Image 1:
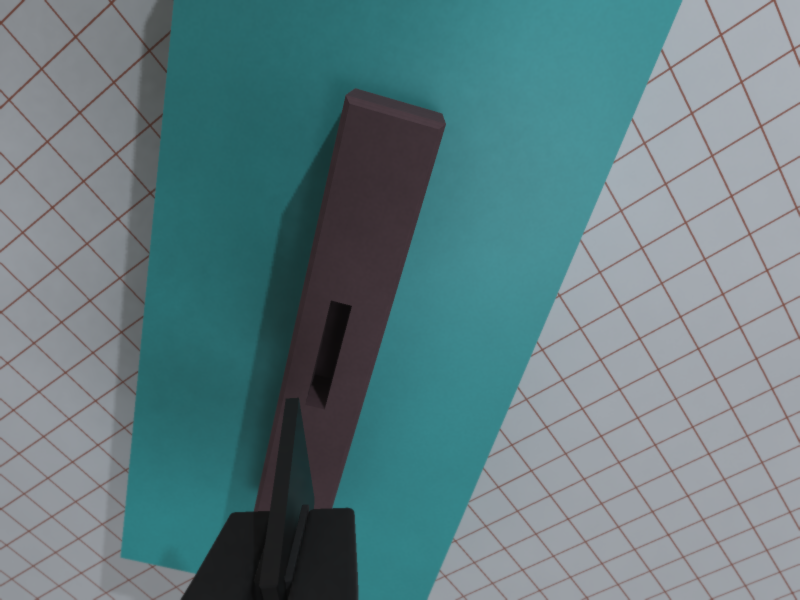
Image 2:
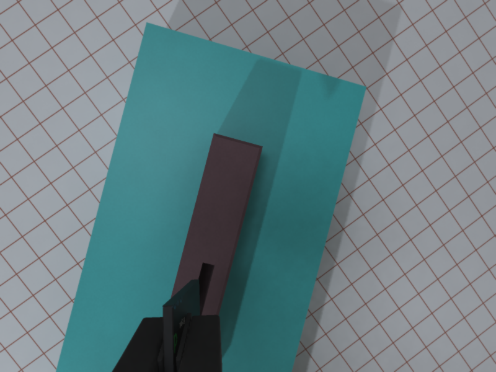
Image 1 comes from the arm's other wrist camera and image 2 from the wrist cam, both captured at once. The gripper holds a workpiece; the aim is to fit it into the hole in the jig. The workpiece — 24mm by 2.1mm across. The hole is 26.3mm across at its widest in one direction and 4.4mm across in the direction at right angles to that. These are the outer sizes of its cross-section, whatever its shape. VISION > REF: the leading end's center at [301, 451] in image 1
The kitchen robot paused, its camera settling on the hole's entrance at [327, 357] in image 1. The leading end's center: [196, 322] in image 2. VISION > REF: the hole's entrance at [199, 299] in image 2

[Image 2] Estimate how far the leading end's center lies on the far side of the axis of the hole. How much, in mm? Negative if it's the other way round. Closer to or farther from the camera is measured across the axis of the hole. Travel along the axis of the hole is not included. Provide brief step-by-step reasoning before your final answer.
Image 2: leading end at [196, 322], hole at [199, 299]
Image 1: leading end at [301, 451], hole at [327, 357]
Let g be the gap along the axis, d the offset away from image 2's camera, and s the offset to the right in image 2
s ≈ 0.3 mm
In image 2 it looks 6.3 mm out along the axis: 0.33 g + 0.94 d = 6.3
In image 1 it looks 16.5 mm out along the axis: 0.52 g - 0.85 d + 0.1 s = 16.5
Solving: g = 27.1 mm, d = -2.8 mm
=> -2.8

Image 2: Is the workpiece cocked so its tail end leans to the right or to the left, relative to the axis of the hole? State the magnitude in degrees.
left, 7 deg

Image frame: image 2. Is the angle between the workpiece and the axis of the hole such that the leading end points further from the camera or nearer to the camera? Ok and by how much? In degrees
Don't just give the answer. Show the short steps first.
If it were straight, the workpiece would be seen about 23° from end-on
It's seen about 18° from end-on
Its tail end leans 23 - 18 = 5° nearer to the camera, so its leading end points further from the camera
=> further, 5 deg

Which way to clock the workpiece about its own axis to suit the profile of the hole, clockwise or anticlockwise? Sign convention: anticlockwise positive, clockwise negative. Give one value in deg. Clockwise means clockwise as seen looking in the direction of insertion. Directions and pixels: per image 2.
-17

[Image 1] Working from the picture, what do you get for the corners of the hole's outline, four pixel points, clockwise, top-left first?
[330, 300], [352, 305], [324, 409], [305, 404]

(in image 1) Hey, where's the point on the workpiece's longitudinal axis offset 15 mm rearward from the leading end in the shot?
[293, 526]

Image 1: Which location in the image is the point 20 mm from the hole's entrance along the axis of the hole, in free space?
[311, 412]

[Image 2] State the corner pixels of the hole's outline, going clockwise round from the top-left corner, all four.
[202, 262], [214, 265], [196, 335], [184, 333]

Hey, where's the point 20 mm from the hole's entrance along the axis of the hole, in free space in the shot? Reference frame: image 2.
[195, 321]

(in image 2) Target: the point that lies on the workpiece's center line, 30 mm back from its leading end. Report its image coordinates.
[171, 365]

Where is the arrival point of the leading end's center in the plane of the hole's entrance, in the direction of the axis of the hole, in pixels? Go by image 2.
[201, 291]

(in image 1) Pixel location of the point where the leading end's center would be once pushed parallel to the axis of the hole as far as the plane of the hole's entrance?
[324, 368]

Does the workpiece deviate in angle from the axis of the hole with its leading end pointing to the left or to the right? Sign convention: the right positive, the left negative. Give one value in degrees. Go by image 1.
-8
